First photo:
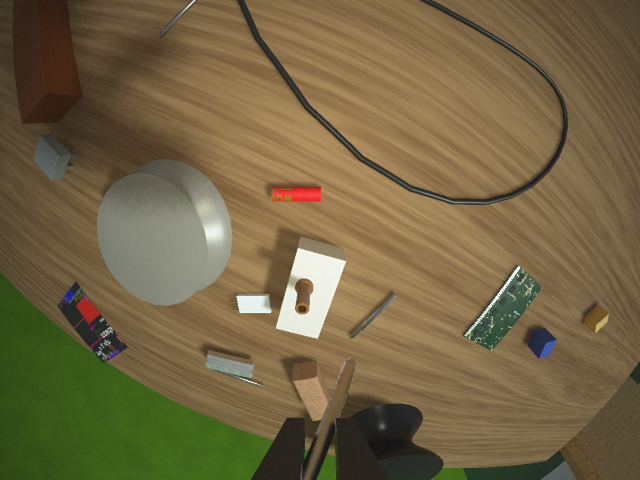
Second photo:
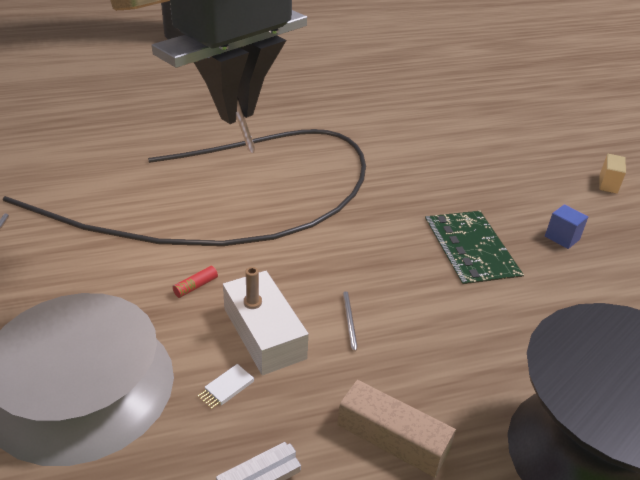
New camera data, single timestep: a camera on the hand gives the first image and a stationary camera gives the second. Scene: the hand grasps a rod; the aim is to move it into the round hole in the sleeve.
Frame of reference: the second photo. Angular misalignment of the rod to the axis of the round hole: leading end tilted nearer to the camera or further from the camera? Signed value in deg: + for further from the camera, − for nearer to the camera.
12
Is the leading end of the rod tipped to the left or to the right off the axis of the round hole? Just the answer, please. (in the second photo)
Right
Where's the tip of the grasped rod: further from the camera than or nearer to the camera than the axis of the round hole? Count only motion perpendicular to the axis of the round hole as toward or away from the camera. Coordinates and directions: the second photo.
Further
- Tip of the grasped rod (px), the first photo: (351,359)
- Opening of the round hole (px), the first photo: (302,309)
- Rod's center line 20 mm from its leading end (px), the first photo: (336,402)
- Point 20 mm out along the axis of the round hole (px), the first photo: (300,328)
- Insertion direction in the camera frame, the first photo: [0.00, -0.32, 0.95]
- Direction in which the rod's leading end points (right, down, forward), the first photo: [0.30, -0.31, 0.90]
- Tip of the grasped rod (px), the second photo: (252,151)
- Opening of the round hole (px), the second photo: (252,270)
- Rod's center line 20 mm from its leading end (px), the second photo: (244,128)
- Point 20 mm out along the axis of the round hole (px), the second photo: (251,247)
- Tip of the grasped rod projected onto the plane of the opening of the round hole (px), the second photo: (254,239)
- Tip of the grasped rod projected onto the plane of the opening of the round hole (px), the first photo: (339,273)
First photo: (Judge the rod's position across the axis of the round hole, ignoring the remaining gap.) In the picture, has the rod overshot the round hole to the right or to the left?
It has overshot to the right.
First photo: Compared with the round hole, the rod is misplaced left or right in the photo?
Right
